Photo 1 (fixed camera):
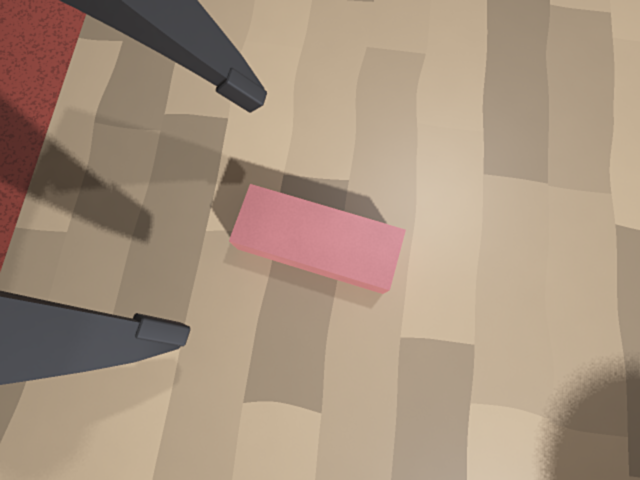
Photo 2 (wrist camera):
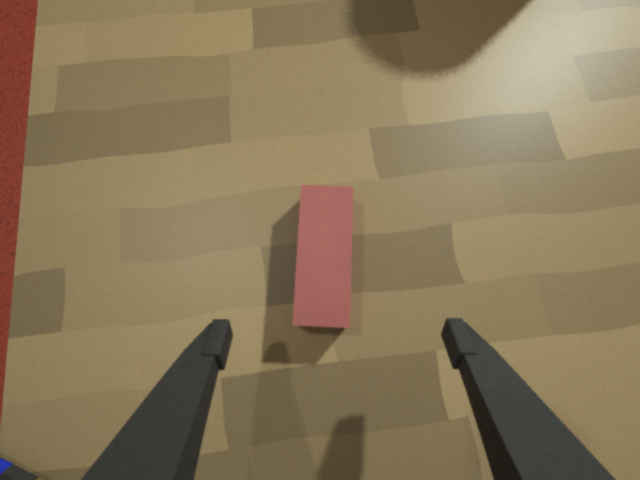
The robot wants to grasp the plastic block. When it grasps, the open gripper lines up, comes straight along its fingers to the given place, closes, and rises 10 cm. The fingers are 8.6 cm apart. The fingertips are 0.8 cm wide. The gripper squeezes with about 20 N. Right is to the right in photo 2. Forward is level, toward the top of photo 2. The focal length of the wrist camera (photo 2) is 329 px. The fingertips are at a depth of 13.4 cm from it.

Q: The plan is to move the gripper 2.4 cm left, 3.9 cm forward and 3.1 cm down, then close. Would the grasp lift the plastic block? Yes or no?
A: Yes

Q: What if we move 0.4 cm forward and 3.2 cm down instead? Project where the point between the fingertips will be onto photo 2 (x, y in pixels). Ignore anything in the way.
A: (334, 316)
